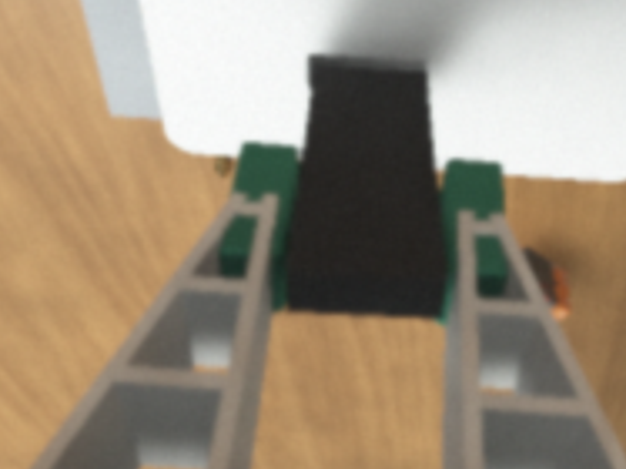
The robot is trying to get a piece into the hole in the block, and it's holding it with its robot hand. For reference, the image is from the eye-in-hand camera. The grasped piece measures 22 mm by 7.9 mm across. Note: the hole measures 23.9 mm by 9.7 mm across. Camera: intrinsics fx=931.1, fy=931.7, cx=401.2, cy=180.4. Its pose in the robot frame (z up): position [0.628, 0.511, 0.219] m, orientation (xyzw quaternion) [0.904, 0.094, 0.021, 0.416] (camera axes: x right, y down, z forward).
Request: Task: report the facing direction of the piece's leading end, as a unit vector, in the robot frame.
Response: [-0.01, -0.28, -0.96]

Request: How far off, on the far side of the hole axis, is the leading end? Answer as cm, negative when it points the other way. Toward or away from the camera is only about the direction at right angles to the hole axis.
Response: -0.08

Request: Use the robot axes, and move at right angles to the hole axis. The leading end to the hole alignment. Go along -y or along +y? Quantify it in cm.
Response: 0.09 cm -y

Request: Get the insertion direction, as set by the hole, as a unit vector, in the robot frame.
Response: [0.00, 0.00, -1.00]

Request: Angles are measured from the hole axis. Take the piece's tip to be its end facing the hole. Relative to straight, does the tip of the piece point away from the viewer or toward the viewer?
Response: away

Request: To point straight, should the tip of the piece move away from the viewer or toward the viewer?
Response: toward

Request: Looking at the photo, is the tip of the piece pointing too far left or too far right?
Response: It's pointing too far left.

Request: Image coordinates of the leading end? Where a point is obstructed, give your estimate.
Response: (369, 84)

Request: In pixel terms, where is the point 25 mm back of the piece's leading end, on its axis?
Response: (368, 152)

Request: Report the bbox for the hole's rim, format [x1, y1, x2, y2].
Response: [305, 53, 429, 97]

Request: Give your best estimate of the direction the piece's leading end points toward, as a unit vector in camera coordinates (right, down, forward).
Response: [-0.02, -0.55, 0.83]

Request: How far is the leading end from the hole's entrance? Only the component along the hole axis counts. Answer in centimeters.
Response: 0.32 cm

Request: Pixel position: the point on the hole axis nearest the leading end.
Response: (366, 87)

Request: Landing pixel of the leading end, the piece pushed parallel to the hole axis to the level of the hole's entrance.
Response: (370, 73)

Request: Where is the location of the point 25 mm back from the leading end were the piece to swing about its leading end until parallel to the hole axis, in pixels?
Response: (360, 182)
